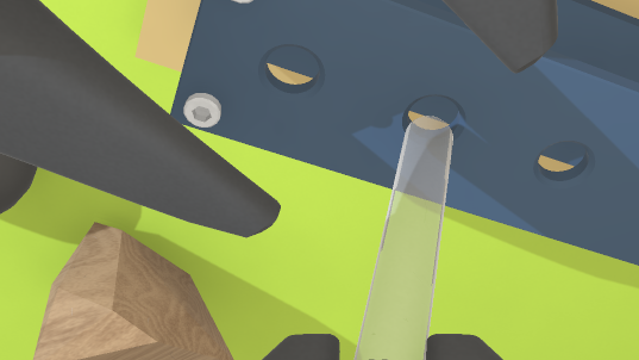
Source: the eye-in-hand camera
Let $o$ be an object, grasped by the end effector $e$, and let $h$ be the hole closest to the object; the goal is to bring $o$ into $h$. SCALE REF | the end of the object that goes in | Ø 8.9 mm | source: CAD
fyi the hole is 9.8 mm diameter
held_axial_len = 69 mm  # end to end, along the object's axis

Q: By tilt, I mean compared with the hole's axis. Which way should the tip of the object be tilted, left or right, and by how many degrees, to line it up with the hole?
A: Left, 7 degrees
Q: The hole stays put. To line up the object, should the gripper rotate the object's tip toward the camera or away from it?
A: Rotate the tip 7° toward the camera.
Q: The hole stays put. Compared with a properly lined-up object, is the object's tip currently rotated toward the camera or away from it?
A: The tip is rotated 7° away from the camera.
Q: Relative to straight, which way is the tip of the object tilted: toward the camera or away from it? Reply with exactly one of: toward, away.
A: away
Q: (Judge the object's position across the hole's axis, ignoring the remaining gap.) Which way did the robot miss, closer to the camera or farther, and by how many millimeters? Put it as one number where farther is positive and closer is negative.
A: +1 mm
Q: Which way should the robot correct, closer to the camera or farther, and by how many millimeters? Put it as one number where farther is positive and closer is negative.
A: -1 mm
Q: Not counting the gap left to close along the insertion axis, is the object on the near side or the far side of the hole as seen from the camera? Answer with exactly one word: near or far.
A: far
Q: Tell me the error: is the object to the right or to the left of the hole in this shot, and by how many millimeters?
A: To the left, 1 millimeter
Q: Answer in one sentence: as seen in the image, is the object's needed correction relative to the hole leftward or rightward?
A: Its needed correction is rightward.
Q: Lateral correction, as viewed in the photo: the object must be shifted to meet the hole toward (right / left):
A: Right
